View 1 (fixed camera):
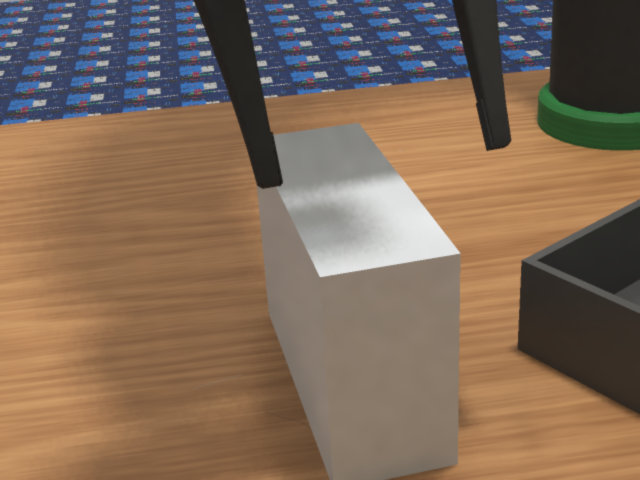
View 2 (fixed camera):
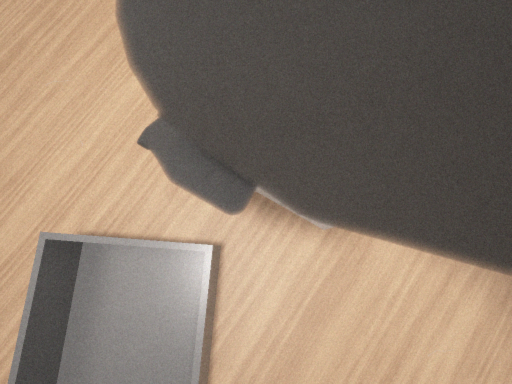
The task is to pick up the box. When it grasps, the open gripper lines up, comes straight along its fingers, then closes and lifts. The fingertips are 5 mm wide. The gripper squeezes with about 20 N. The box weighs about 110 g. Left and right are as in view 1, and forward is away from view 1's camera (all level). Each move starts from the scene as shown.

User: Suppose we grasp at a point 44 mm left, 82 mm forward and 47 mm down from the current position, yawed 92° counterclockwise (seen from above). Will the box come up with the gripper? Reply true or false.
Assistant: false

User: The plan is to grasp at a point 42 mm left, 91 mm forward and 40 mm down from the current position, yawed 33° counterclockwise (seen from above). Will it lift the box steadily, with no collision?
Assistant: No.

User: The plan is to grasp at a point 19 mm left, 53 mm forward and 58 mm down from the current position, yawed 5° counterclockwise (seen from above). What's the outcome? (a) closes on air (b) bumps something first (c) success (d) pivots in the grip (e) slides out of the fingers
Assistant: c
